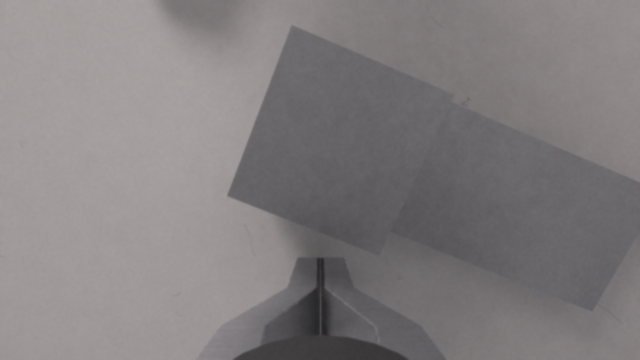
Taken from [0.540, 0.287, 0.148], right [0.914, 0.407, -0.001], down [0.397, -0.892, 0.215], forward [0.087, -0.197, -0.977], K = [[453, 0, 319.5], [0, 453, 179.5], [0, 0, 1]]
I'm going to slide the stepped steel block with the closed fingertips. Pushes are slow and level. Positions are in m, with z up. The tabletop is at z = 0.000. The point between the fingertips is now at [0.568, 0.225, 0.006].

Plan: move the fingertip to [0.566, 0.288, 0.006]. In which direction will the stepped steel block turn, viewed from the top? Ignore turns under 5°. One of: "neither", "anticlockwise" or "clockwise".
clockwise

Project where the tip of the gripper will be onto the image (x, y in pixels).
[398, 112]

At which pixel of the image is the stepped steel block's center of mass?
[402, 162]

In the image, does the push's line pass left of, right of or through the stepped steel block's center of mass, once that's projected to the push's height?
Left of it
